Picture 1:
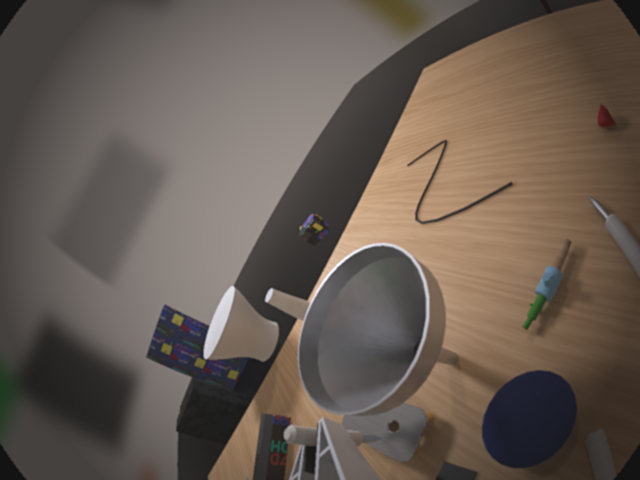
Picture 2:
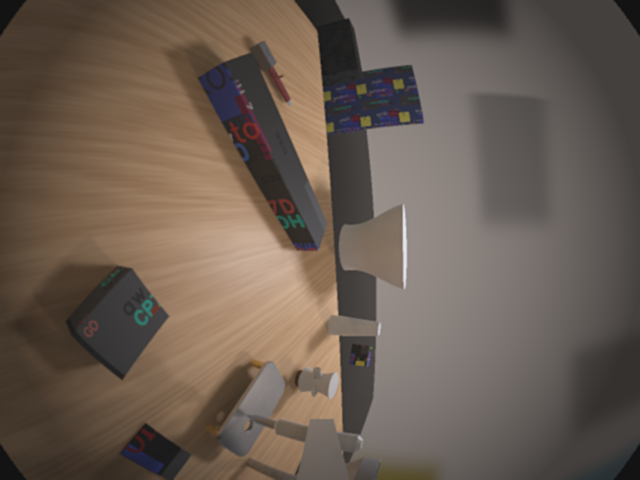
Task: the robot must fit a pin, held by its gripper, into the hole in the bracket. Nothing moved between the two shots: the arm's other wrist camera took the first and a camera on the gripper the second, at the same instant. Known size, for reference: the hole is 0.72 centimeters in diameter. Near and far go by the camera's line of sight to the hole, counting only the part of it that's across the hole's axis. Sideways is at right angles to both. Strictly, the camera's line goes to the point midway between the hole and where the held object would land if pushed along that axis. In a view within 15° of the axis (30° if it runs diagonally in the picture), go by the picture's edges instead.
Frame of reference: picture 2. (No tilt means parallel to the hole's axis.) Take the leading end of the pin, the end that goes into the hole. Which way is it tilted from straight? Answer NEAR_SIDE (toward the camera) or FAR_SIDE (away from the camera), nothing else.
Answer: NEAR_SIDE
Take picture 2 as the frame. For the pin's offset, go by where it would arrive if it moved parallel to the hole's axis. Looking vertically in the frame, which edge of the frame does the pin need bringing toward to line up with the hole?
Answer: The bottom edge
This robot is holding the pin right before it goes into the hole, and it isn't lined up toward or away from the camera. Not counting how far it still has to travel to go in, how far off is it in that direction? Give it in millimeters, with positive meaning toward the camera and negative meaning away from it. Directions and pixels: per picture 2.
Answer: +8.4 mm
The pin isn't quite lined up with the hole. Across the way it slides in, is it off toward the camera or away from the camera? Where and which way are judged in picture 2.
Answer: toward
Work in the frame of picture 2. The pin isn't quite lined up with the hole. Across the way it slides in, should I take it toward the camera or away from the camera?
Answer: away
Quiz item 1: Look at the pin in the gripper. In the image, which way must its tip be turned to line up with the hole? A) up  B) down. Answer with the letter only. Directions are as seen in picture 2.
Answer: A
